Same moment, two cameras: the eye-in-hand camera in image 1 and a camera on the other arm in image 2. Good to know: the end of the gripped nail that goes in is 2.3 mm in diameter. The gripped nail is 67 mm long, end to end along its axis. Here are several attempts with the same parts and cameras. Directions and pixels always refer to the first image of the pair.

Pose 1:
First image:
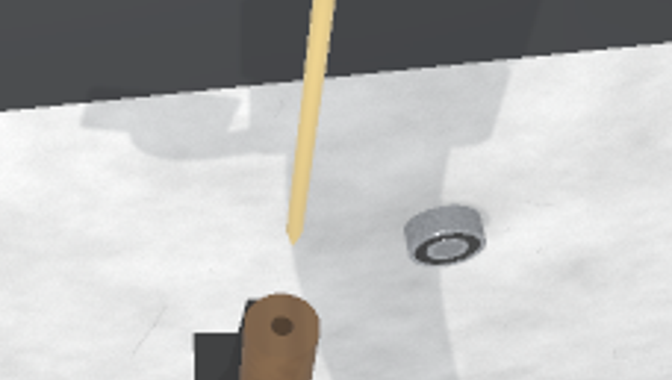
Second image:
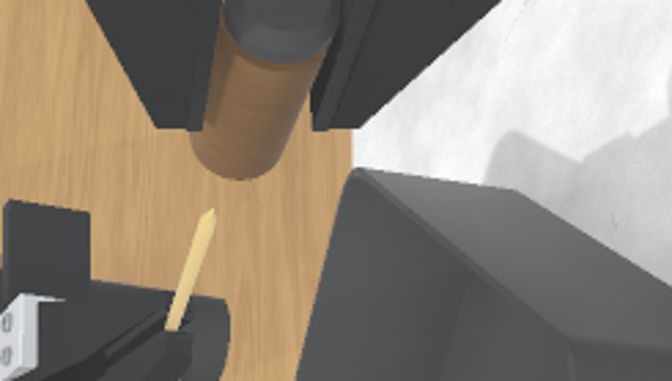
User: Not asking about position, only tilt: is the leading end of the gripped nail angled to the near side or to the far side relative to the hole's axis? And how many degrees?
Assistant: 0.0 degrees
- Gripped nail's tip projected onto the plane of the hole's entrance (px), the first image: x=282, y=325
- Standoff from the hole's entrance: 21.2 mm

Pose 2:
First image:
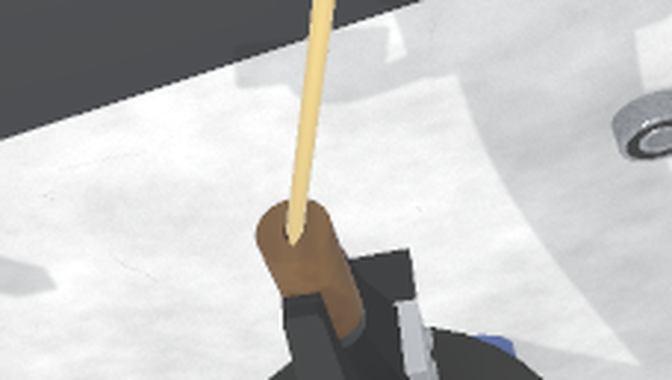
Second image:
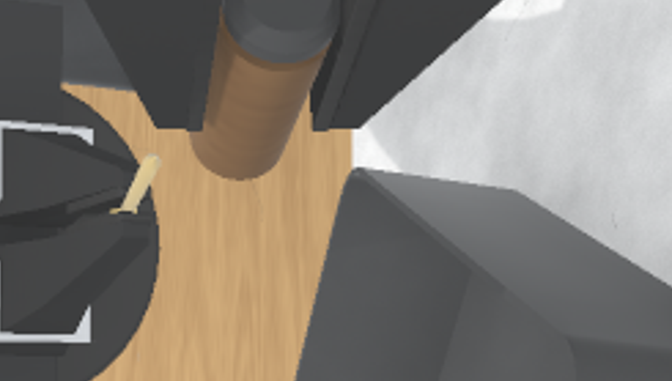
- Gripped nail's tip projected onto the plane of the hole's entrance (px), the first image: x=308, y=280
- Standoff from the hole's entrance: 9.4 mm
